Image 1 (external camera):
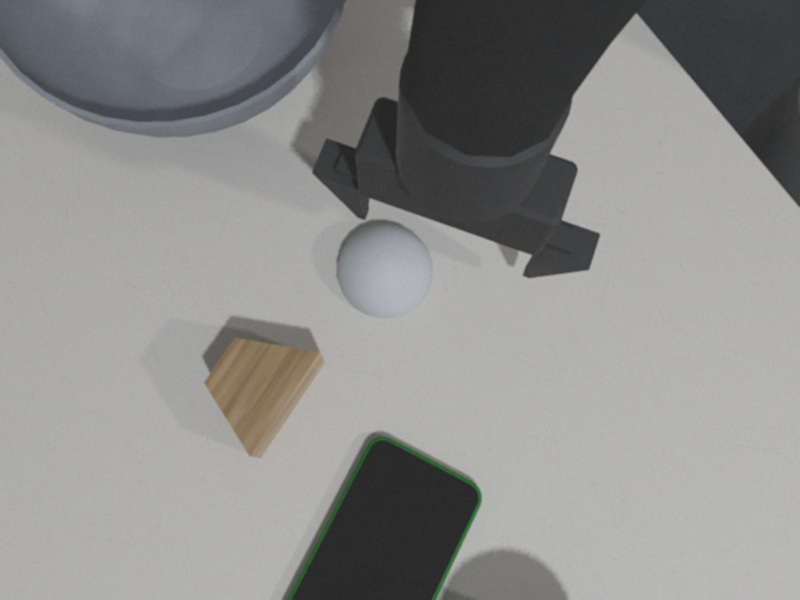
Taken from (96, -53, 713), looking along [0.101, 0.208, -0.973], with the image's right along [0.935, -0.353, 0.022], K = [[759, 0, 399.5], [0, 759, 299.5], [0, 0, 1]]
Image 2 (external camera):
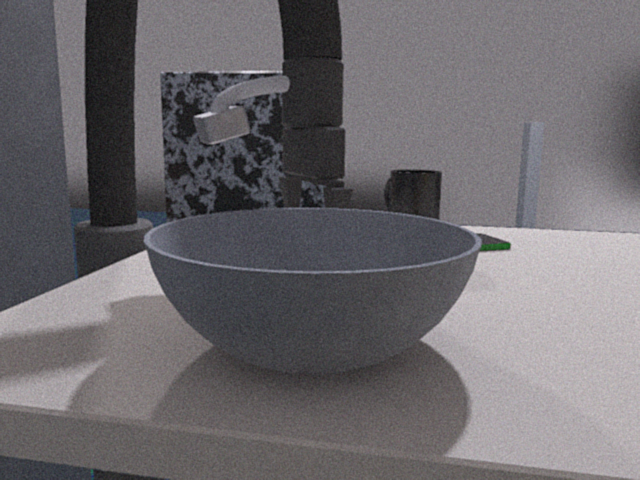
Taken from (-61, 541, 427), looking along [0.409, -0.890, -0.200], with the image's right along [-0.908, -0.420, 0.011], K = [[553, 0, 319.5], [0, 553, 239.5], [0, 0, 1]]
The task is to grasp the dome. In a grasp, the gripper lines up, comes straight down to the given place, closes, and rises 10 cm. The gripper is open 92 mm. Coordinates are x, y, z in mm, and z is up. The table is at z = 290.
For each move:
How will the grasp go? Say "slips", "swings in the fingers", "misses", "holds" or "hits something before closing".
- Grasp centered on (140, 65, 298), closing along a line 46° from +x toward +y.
holds
